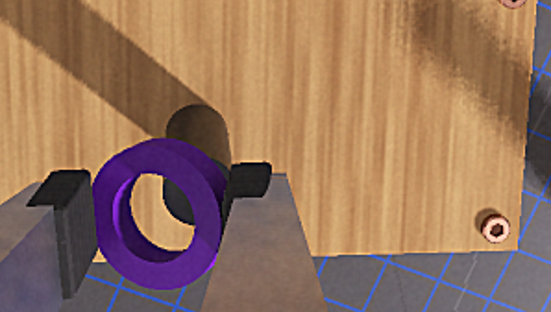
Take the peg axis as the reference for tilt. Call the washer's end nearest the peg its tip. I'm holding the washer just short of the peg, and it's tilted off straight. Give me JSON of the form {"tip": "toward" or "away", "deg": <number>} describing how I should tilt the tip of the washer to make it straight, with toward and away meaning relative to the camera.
{"tip": "toward", "deg": 3.9}
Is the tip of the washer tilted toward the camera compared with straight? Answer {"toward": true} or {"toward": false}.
{"toward": false}
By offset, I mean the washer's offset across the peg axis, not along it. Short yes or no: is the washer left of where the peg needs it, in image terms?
Yes
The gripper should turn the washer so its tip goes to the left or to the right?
So the tip goes to the left.
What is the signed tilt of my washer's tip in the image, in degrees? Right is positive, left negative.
26.2°
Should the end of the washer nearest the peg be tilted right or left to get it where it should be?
left
